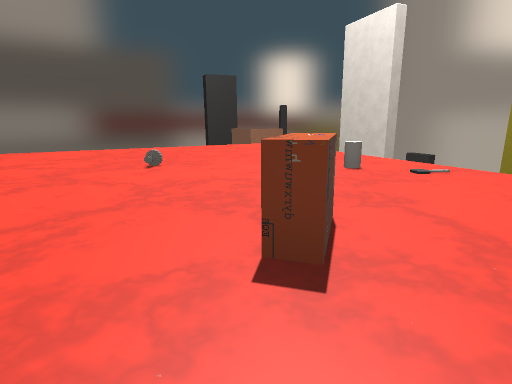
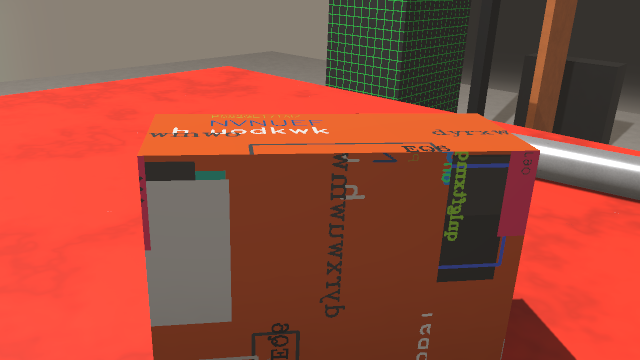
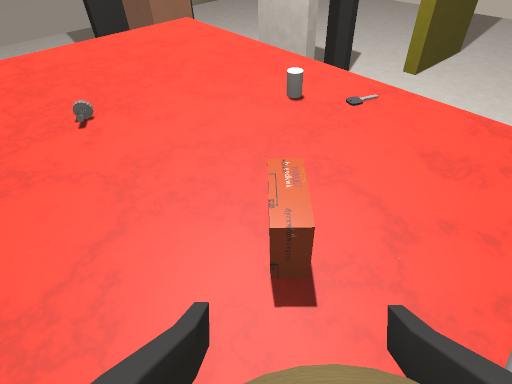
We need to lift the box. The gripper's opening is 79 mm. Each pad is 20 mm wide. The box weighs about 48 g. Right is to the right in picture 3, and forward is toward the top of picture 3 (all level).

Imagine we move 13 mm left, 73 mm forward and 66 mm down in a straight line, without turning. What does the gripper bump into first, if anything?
Nothing
